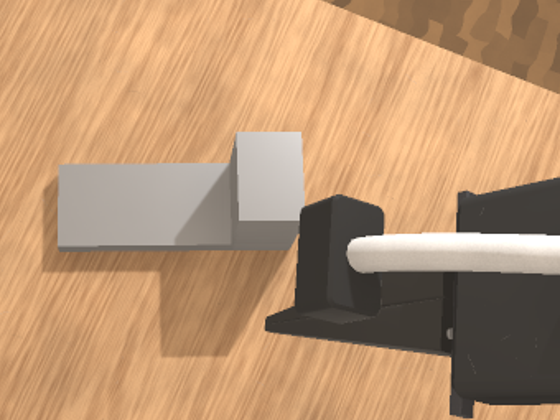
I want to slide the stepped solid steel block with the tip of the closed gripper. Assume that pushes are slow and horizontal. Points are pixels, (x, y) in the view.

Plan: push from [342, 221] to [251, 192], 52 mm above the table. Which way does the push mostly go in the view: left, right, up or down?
left

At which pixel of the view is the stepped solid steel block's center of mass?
[217, 199]

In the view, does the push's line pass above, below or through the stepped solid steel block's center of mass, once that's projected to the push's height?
Through it

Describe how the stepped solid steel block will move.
It slides along with almost no turn.
